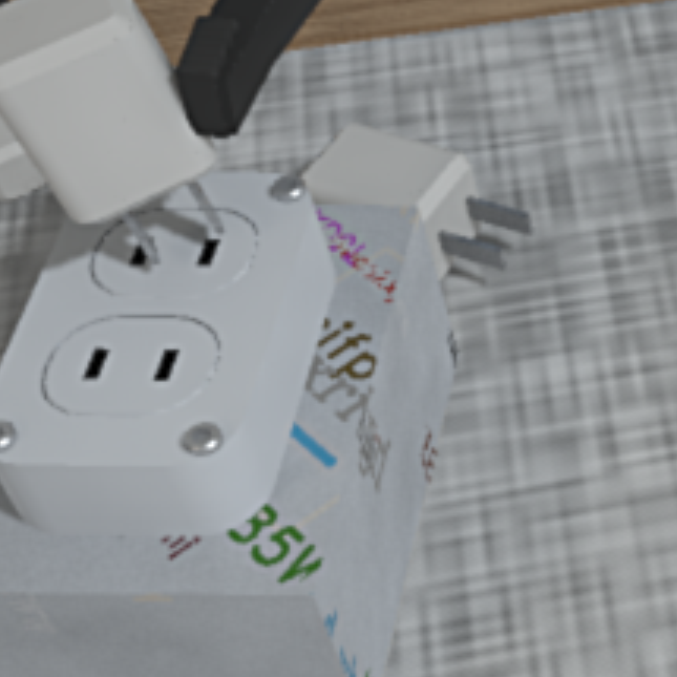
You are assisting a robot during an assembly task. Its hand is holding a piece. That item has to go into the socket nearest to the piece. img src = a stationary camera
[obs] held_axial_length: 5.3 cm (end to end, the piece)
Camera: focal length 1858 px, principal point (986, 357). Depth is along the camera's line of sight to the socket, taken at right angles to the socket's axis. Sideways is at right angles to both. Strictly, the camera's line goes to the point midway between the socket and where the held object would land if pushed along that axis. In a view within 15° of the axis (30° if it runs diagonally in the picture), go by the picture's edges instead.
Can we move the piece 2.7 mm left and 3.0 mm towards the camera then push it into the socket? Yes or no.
No. That move goes the wrong way. Swing the piece's upper end 9° right and 8° towards the camera, pivoting on its leading end. Turn it 29° clockwise, as seen from its upper end. Shift the piece 2.7 mm left and 3.0 mm away from the camera. Then push it straight in.
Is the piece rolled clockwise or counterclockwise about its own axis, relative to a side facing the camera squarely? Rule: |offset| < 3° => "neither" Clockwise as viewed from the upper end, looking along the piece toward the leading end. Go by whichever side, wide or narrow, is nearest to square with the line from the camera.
clockwise
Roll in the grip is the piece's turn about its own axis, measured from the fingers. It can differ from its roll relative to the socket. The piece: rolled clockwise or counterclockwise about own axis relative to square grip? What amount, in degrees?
29° counterclockwise
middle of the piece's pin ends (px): (186, 241)
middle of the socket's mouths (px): (175, 251)
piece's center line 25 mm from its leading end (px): (122, 140)
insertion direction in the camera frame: [-0.03, 0.66, 0.75]
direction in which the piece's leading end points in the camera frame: [0.16, 0.68, 0.71]
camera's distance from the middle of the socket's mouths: 39.3 cm
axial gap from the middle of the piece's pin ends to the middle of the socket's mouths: 4.3 mm
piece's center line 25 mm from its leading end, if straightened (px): (147, 143)
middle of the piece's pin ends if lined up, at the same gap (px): (168, 235)
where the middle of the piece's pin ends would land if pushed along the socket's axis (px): (193, 257)
